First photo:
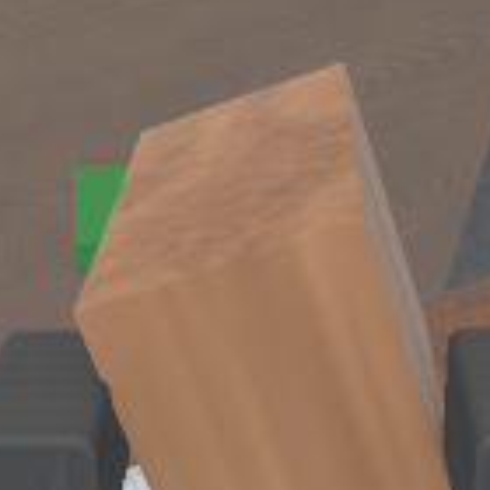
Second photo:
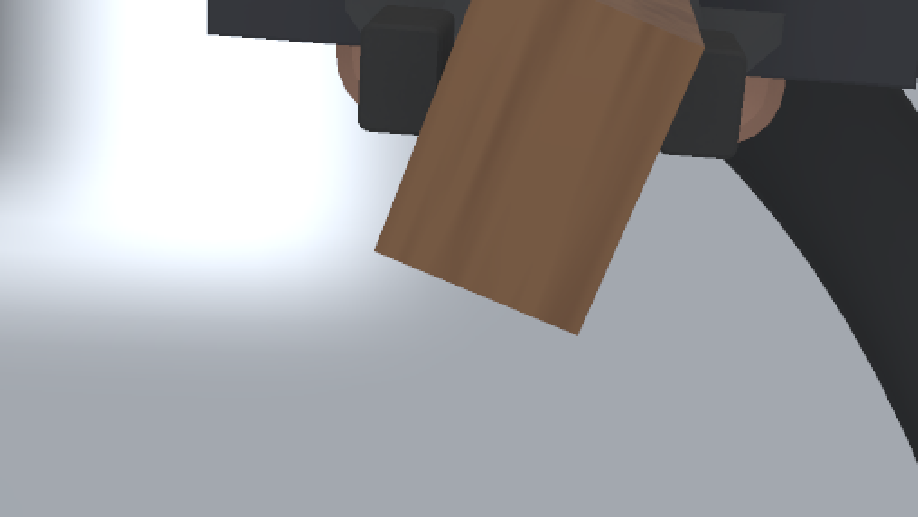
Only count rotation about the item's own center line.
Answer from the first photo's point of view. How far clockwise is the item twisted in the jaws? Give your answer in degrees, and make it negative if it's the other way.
-18
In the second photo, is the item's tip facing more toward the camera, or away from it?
Toward
